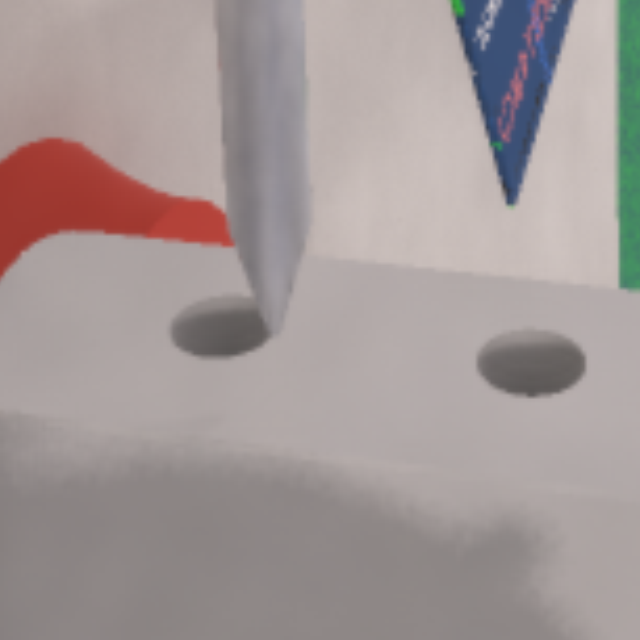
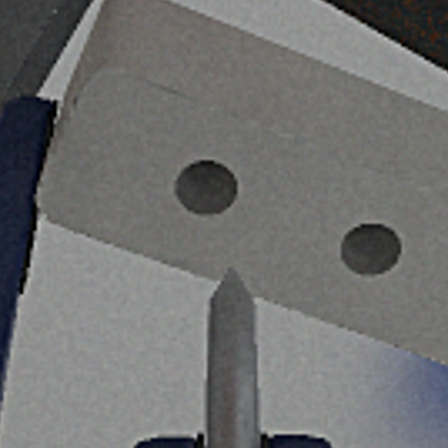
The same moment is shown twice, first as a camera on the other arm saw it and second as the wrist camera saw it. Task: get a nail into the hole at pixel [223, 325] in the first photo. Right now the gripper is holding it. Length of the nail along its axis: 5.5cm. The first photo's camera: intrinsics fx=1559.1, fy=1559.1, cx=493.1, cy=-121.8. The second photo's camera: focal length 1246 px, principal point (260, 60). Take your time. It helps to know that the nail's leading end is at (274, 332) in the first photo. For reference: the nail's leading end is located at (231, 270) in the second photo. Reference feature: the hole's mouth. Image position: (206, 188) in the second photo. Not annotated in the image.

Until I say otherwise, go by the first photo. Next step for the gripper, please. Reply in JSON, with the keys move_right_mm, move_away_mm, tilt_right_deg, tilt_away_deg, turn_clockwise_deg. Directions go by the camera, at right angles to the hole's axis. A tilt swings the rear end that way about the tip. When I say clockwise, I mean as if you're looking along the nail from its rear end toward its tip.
{"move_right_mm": -3.8, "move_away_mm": 9.4, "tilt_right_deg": 0, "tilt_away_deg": -2, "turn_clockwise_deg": 0}

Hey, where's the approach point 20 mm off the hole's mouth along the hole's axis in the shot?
(210, 98)

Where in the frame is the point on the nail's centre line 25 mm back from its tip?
(259, 14)

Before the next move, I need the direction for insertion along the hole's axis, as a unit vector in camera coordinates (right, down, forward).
[-0.01, 0.95, 0.32]

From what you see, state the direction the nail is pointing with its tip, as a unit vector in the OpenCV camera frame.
[0.00, 0.96, 0.29]

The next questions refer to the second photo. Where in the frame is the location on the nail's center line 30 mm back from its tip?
(232, 409)

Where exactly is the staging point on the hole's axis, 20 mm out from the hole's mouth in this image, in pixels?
(203, 268)

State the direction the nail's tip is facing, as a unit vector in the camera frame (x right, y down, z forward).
[-0.03, -0.36, 0.93]

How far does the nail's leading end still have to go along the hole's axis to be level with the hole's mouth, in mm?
5.3 mm

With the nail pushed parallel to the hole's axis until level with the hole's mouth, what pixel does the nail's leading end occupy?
(231, 249)

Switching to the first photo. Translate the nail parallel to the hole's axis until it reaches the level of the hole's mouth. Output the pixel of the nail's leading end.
(277, 394)

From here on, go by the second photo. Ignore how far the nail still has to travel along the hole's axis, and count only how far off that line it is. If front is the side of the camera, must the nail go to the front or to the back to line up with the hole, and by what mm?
To the front, 9.5 mm.

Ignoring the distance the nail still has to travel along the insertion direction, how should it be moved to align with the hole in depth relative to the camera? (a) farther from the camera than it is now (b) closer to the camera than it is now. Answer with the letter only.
b
